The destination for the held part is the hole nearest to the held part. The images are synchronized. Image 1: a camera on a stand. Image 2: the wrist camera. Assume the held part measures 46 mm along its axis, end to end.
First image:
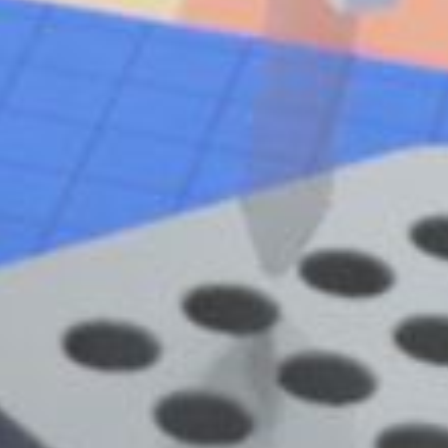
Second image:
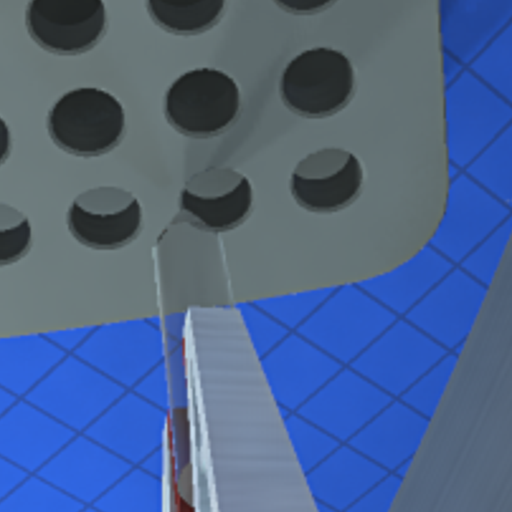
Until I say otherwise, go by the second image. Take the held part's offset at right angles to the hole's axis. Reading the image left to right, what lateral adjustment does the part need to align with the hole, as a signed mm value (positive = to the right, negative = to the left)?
+4.5 mm
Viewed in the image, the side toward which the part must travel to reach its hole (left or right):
Right
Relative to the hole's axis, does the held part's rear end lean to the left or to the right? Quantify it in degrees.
0°
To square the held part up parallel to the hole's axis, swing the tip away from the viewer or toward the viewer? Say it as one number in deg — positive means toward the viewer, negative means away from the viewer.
0
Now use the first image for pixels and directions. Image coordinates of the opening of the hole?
(230, 308)
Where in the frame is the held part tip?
(273, 272)
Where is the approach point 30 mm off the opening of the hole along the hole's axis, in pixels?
(272, 9)
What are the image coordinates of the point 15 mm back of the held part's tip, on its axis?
(295, 126)
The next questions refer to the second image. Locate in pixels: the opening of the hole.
(217, 200)
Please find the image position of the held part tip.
(183, 216)
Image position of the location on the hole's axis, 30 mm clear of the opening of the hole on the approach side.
(248, 352)
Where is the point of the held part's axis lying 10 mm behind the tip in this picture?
(190, 263)
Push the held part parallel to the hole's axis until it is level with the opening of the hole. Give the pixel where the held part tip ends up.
(181, 205)
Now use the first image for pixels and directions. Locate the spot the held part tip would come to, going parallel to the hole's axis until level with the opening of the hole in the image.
(269, 297)
